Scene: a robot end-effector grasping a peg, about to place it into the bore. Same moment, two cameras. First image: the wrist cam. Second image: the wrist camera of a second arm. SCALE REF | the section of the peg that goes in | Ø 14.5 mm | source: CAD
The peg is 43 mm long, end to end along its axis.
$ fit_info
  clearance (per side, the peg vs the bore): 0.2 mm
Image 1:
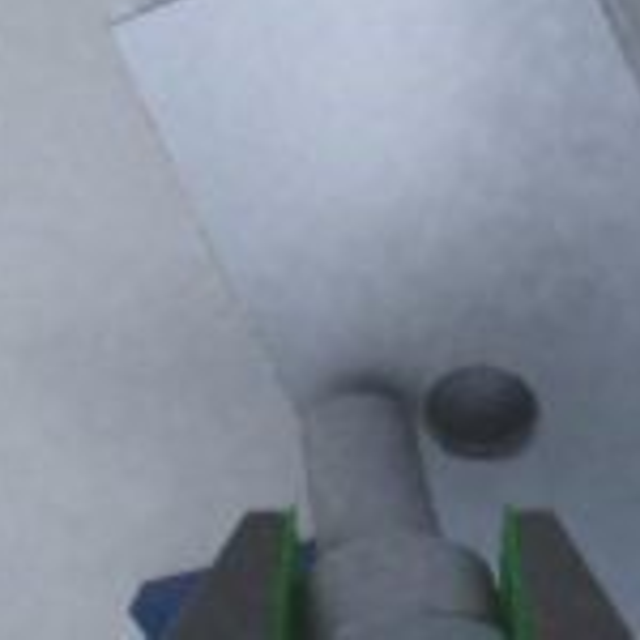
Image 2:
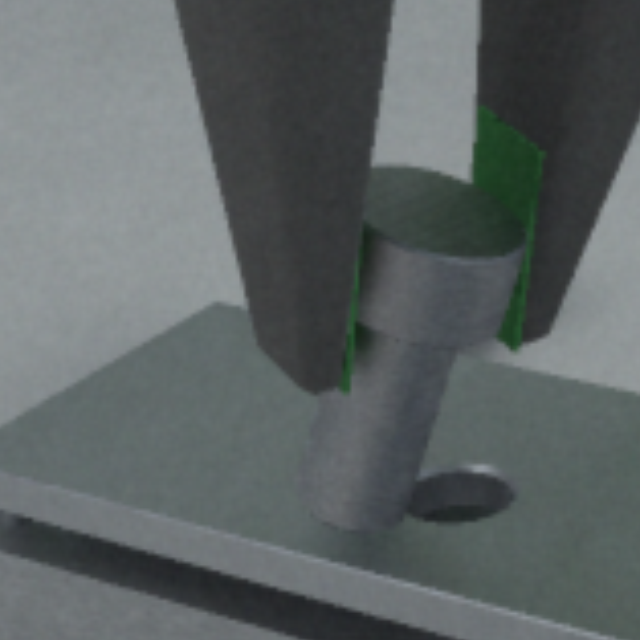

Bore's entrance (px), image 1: [479, 418]
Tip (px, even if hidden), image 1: [355, 427]
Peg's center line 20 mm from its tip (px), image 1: [377, 531]
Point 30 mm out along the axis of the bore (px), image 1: [475, 535]
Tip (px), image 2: [348, 506]
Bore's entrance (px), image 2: [456, 492]
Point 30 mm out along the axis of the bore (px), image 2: [440, 280]
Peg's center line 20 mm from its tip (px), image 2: [387, 374]
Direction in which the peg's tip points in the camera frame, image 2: [-0.30, 0.80, 0.52]
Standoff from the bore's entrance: 3.6 mm
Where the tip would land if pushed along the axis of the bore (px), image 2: [351, 530]
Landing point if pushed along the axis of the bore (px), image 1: [358, 415]

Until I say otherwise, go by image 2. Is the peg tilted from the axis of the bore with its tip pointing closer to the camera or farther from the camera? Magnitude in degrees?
6 degrees farther

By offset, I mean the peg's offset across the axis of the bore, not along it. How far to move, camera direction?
7.9 mm away from the camera.

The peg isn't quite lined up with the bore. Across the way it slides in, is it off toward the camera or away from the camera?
toward

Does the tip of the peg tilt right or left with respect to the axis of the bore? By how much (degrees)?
18 degrees left

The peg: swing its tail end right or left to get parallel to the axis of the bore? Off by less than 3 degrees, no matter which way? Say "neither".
Left

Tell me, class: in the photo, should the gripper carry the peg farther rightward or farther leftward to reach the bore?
It should carry it farther rightward.

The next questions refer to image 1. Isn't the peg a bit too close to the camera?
No
